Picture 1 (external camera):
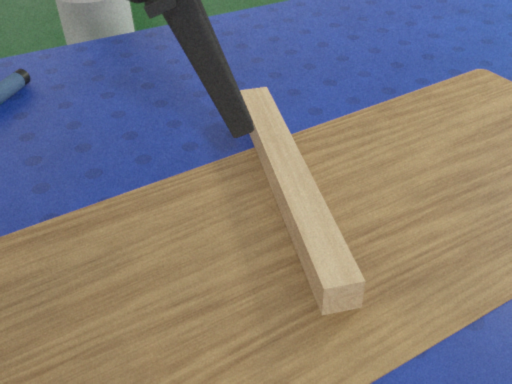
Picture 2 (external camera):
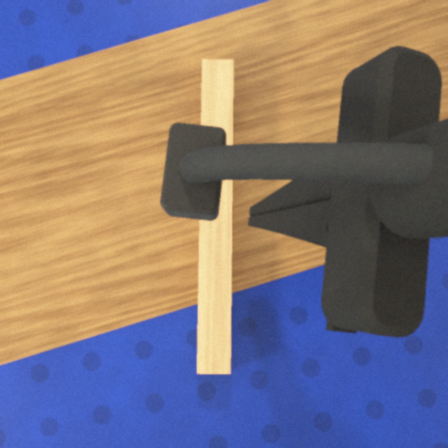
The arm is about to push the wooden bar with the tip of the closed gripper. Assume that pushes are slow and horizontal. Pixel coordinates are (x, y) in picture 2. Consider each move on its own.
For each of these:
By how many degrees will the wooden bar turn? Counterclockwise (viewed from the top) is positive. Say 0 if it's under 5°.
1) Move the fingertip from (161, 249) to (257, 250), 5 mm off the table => 28
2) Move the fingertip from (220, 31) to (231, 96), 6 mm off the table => 0
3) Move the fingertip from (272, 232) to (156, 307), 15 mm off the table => -24
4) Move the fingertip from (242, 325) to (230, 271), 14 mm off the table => 0
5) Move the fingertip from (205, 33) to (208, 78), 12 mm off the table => 0
